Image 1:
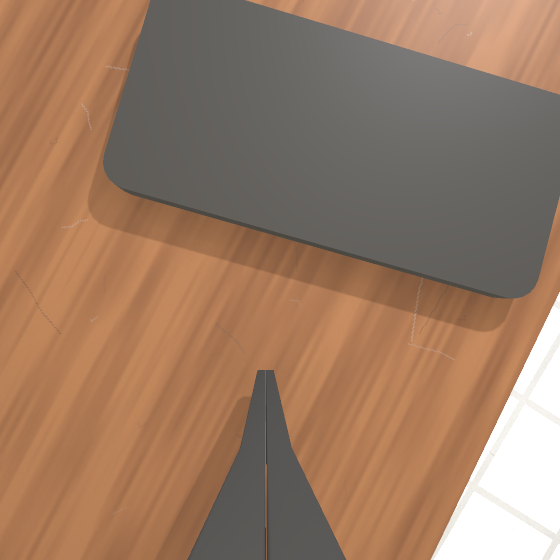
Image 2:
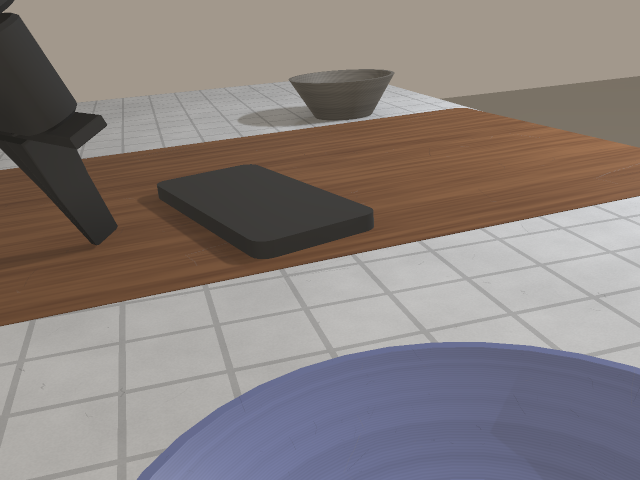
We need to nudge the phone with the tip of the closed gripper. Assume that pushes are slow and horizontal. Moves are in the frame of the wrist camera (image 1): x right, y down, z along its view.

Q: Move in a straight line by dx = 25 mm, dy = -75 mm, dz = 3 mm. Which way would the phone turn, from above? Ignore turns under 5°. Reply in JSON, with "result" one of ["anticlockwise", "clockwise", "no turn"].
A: {"result": "no turn"}
